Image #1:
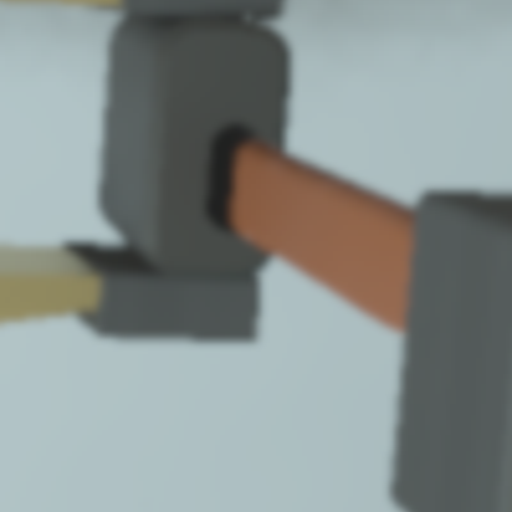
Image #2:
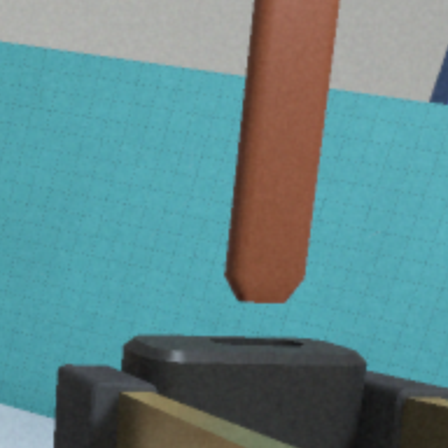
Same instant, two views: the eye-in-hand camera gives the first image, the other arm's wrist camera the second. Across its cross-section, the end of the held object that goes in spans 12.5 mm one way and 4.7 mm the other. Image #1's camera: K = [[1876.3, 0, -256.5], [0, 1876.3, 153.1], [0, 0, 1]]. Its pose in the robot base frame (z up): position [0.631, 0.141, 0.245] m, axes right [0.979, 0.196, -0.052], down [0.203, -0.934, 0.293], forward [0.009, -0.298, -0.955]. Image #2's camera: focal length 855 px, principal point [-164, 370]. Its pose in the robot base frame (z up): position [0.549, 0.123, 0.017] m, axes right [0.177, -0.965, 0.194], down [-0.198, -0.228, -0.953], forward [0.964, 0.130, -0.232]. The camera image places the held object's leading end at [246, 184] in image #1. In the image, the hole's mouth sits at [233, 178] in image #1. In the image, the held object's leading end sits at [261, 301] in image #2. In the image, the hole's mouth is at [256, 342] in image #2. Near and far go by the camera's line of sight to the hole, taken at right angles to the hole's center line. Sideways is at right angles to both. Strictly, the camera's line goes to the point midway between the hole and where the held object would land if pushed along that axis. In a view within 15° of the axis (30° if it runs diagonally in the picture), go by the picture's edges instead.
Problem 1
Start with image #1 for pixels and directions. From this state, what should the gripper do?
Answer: It's lined up and straight, so guide it straight in.
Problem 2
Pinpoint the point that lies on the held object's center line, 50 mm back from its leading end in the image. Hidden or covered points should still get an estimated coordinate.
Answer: [366, 249]
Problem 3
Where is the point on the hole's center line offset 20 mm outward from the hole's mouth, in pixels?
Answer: [273, 199]
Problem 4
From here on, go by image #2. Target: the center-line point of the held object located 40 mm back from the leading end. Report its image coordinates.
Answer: [291, 42]
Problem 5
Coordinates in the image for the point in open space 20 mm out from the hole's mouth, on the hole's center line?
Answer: [270, 218]
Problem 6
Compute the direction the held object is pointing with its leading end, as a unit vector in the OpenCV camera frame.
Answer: [-0.02, 0.98, 0.20]
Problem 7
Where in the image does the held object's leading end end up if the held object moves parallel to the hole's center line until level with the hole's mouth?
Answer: [256, 342]
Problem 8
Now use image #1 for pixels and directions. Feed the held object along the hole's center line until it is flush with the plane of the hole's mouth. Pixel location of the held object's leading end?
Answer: [233, 178]
